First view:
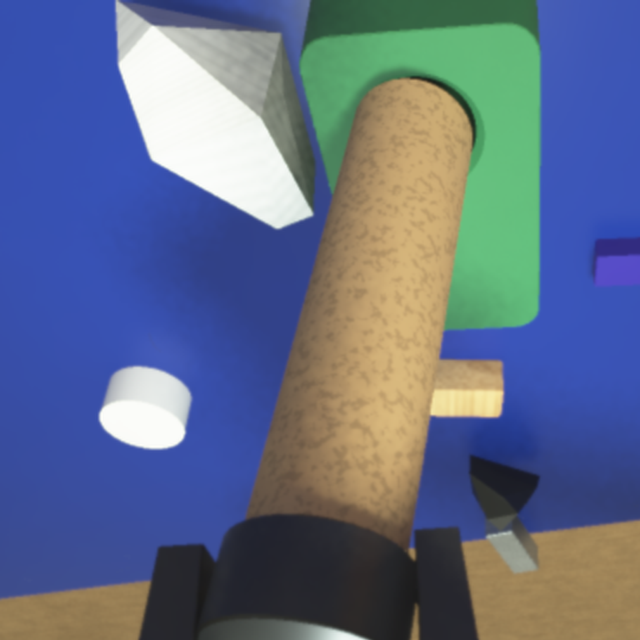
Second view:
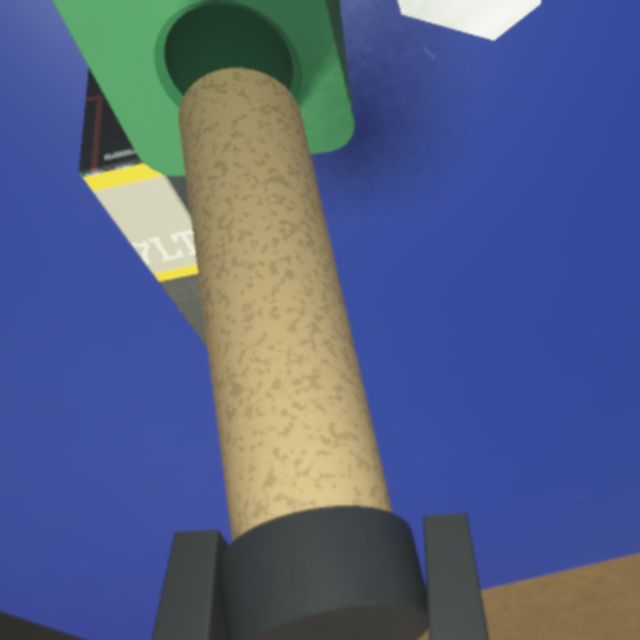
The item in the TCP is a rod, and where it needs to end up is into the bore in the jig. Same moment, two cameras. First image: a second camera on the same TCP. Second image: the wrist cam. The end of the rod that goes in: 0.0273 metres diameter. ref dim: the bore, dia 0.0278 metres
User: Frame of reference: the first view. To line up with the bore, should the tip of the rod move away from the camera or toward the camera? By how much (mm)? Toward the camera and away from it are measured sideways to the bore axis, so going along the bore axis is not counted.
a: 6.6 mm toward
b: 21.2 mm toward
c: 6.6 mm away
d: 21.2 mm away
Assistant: c
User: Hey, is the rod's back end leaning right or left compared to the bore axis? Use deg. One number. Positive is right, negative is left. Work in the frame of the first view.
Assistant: -6
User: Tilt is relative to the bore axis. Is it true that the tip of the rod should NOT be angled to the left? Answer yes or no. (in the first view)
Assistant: no
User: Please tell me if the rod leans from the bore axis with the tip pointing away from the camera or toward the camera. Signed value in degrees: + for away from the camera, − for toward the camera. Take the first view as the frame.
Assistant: -1
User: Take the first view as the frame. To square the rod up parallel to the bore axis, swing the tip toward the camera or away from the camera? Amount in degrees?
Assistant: 1° away
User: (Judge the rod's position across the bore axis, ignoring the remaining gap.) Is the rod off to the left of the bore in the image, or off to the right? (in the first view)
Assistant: It's off to the left.
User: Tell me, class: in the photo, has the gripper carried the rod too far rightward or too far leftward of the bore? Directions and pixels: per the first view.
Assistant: It has carried it too far leftward.
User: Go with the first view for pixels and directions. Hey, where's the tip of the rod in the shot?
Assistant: [412, 136]
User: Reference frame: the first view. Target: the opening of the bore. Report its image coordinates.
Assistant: [419, 137]
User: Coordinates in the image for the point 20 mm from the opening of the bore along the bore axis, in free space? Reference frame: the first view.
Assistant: [415, 193]
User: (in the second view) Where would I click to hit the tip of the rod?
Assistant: [242, 125]
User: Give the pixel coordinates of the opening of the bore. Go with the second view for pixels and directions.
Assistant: [230, 71]
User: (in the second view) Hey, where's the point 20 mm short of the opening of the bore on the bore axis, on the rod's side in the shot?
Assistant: [231, 132]
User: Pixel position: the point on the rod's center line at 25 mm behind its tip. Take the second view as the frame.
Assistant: [256, 202]
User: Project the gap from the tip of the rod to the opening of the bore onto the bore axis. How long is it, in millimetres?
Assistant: 9.2 mm
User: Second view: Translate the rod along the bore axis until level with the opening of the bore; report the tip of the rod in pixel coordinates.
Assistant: [241, 98]
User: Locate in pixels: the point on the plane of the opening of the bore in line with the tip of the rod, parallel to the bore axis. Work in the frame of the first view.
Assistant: [414, 111]
